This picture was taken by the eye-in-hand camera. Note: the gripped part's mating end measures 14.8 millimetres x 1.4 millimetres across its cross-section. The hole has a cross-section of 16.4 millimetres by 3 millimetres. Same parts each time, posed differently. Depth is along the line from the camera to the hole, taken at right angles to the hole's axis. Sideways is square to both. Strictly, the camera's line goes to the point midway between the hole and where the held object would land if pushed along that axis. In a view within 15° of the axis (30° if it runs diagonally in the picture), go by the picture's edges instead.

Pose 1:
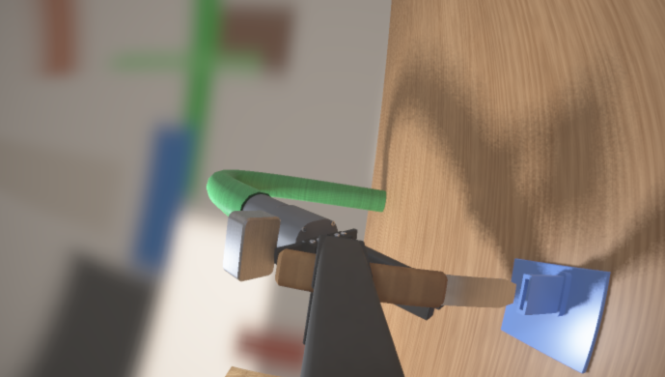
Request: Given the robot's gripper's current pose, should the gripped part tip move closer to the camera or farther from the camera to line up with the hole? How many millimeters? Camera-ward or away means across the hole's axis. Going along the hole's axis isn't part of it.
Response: 2.1 mm closer
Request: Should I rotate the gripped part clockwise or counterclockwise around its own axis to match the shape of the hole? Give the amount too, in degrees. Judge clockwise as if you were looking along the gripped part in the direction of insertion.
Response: 4° clockwise
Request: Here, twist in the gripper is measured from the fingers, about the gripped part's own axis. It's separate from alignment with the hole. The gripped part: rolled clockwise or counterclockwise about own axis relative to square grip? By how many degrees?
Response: 21° counterclockwise
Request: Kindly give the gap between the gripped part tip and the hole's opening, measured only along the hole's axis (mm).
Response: 5.2

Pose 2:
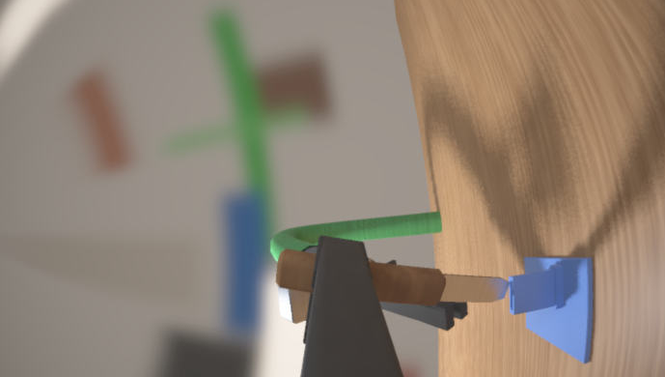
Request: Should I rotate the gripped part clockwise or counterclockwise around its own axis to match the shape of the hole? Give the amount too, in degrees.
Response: 23° counterclockwise
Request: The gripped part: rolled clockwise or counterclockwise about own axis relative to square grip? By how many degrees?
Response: 0°
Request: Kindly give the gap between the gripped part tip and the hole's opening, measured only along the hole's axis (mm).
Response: 2.8

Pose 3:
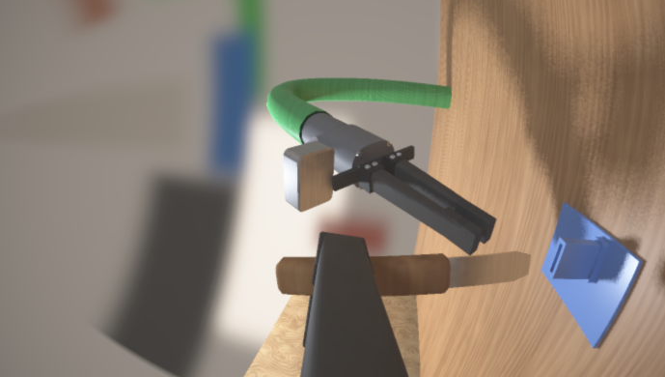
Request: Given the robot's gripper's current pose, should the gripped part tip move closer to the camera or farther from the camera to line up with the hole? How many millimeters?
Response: 6.3 mm farther
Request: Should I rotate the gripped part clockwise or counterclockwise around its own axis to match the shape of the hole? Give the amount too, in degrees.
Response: 9° clockwise
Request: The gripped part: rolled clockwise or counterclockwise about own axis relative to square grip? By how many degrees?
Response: 2° counterclockwise
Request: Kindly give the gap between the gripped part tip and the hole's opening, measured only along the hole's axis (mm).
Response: 20.5
